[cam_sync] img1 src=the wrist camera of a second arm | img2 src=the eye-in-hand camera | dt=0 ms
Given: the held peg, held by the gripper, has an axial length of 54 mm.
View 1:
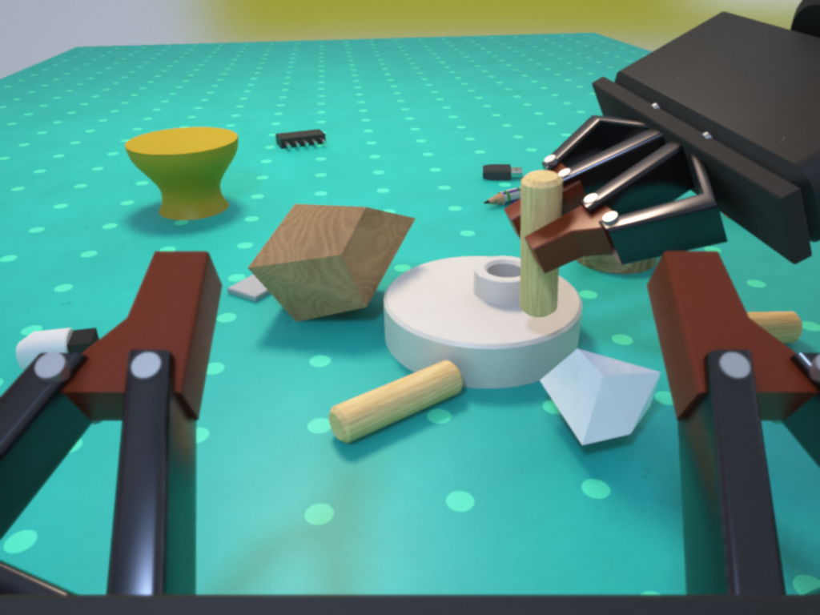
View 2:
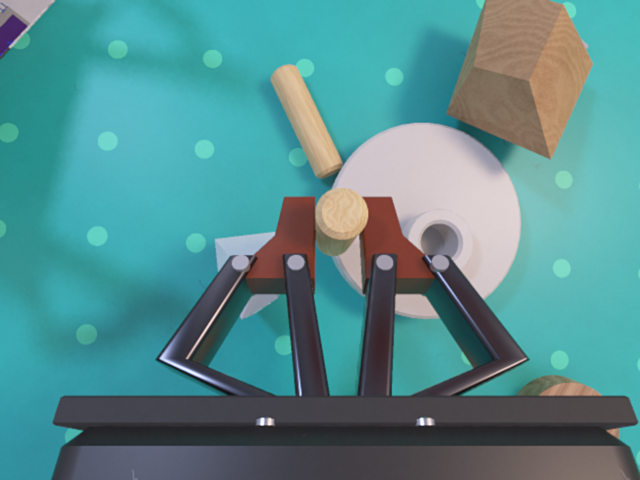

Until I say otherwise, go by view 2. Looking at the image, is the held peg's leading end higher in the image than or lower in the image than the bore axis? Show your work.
Tip at [333, 239], bore at [440, 242]
Gap along the axis ≈ 3.0 mm
Pushed straight in, it lands at [332, 239]
Its miss has a component of 2.6 px toward the top of the picture
Scale that way ≈ 2.44 px/mm
Offset = 2.6 / 2.44 = 1.1 mm
=> higher
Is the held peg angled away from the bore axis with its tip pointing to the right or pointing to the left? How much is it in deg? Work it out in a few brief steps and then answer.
Tip at [333, 239]
50 mm back along its center line: [341, 215]
If it were straight, that would be at [350, 229]
The difference has a component of 9.6 px to the left
At about 3.65 px/mm, that's 9.6 / 3.65 = 2.6 mm
Its back end leans asin(2.6 / 50) = 3° that way, so its tip points to the right
=> right, 3 deg
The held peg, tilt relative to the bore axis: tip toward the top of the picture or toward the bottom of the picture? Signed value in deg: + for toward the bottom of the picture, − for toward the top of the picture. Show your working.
Tip at [333, 239]
50 mm back along its center line: [341, 215]
If it were straight, that would be at [350, 229]
The difference has a component of 14.3 px toward the top of the picture
At about 3.66 px/mm, that's 14.3 / 3.66 = 3.9 mm
Its back end leans asin(3.9 / 50) = 4° that way, so its tip points toward the bottom of the picture
=> +4
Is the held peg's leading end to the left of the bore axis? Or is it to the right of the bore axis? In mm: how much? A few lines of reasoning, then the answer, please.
Tip at [333, 239], bore at [440, 242]
Gap along the axis ≈ 3.0 mm
Pushed straight in, it lands at [332, 239]
Its miss has a component of 108.3 px to the left
Scale that way ≈ 2.41 px/mm
Offset = 108.3 / 2.41 = 44.9 mm
=> left, 44.9 mm
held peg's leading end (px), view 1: [538, 309]
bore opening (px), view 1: [505, 268]
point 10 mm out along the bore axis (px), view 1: [506, 247]
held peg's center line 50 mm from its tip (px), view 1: [541, 187]
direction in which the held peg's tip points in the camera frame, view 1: [0.08, 0.84, 0.53]
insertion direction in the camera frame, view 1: [0.01, 0.88, 0.48]
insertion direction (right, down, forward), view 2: [-0.07, 0.07, 1.00]
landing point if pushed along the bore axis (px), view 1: [537, 316]
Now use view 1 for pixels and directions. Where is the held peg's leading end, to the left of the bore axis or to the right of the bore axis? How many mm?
right, 14.6 mm
